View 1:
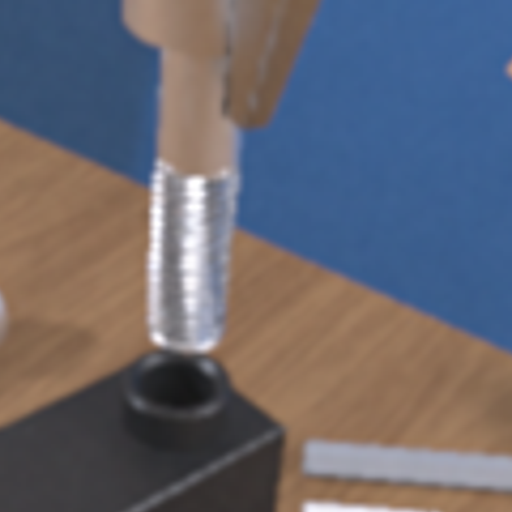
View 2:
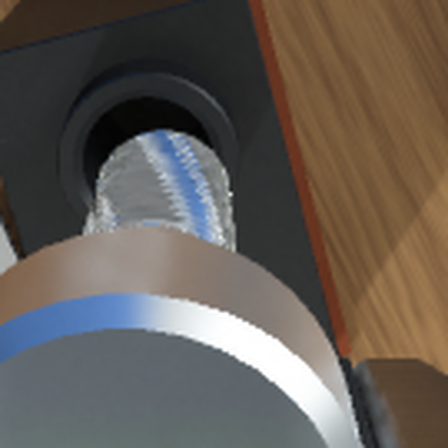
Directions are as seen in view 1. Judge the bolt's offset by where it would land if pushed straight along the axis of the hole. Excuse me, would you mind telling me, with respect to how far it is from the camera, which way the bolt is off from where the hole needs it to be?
Too near the camera

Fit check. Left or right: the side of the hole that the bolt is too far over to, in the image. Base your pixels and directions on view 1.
Right
